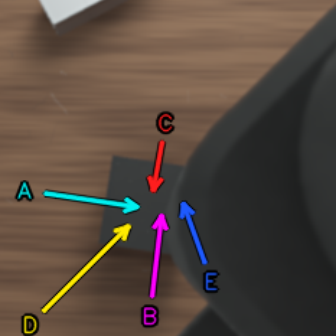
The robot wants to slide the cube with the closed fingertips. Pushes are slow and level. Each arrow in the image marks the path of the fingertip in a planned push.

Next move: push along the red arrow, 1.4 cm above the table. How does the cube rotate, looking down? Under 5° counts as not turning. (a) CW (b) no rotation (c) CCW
b

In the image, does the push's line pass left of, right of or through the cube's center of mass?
Through it

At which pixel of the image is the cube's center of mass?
[148, 207]

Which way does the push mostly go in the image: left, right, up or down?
down

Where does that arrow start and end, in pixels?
From [162, 142] to [153, 189]
